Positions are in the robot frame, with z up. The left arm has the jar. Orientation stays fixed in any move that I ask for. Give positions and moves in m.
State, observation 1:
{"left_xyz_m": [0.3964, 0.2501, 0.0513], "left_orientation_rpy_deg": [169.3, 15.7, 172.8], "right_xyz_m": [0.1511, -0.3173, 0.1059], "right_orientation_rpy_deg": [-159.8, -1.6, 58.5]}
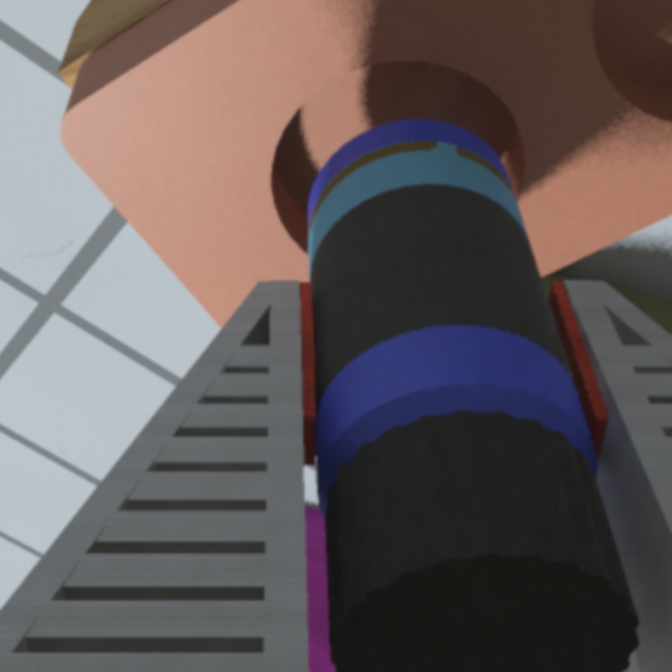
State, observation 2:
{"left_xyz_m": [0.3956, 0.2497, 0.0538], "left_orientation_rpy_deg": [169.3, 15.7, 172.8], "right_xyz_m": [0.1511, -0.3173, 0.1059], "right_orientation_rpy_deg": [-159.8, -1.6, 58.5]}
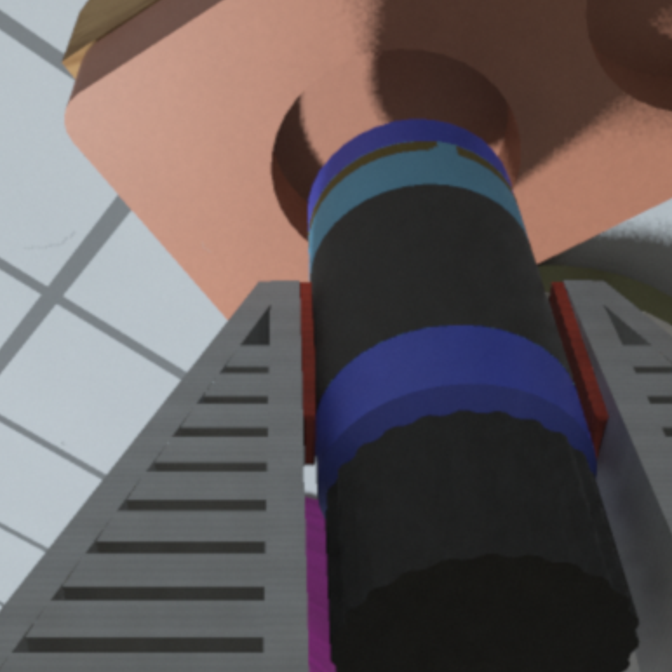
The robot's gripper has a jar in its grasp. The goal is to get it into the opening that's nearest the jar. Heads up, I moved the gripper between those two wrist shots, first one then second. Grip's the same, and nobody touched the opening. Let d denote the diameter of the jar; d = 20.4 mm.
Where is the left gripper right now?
[0.3956, 0.2497, 0.0538]
